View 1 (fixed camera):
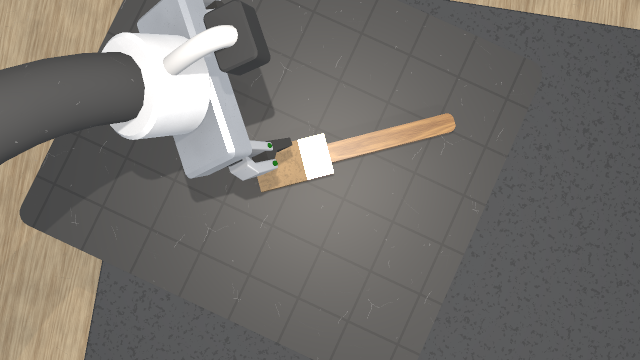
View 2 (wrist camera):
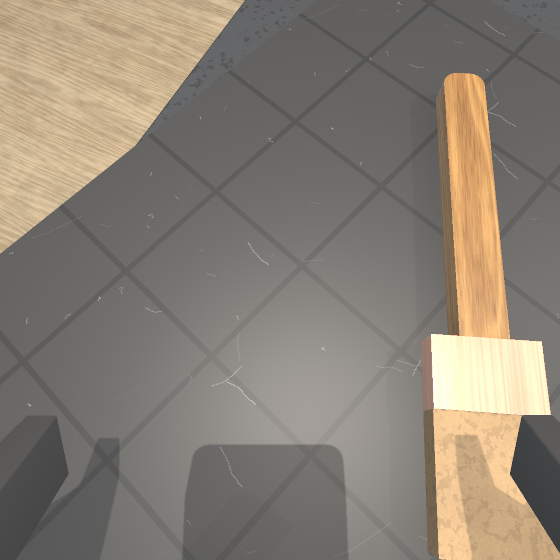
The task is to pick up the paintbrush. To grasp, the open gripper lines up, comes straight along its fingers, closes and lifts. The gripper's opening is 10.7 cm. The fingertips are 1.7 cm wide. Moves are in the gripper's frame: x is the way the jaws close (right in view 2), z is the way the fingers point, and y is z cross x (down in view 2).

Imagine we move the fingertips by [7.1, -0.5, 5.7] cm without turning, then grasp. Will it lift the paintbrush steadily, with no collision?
No.

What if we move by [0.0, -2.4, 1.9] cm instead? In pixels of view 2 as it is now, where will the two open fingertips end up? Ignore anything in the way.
[81, 319] and [495, 318]

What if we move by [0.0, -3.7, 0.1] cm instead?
[33, 301] and [542, 298]

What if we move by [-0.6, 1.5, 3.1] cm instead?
[98, 417] and [440, 417]

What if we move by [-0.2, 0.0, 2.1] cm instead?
[91, 396] and [474, 395]
